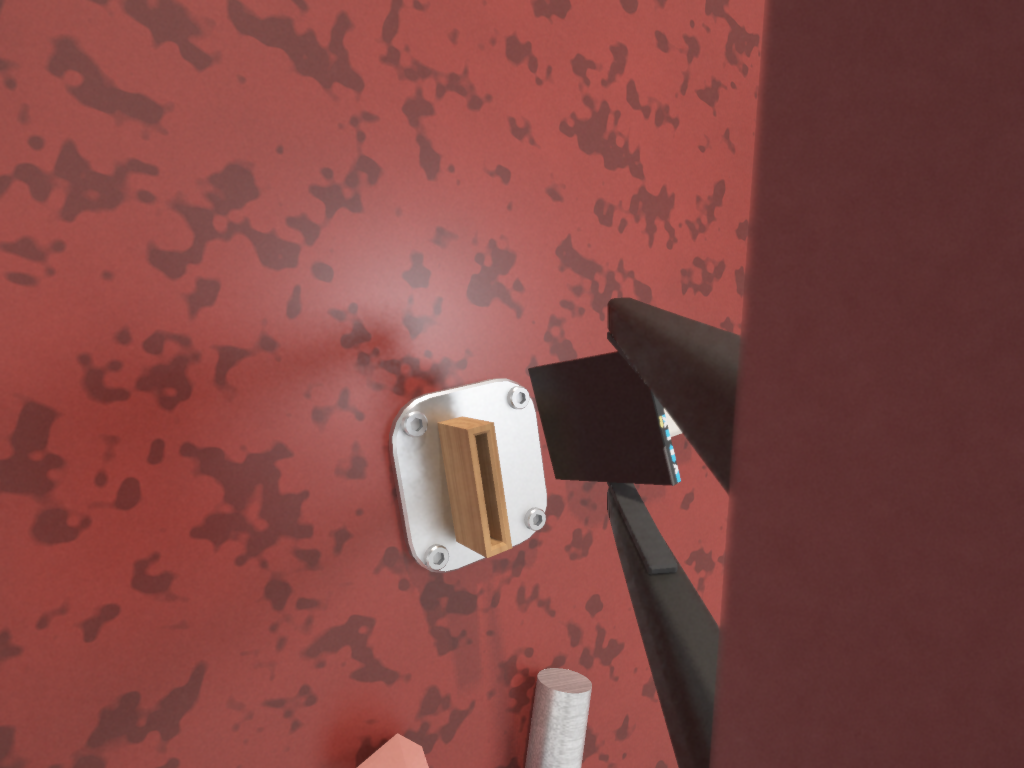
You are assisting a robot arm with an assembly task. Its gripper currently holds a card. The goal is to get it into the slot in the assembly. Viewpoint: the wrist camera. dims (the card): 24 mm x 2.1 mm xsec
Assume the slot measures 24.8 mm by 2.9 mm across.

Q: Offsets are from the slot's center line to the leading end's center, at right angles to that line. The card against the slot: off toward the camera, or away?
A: away

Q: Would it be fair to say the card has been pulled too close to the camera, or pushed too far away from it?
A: pushed

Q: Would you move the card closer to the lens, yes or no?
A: Yes

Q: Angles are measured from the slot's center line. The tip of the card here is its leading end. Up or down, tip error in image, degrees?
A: Down 8°

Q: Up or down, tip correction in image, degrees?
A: Up 8°

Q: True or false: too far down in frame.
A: False

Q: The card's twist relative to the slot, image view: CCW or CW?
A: CCW
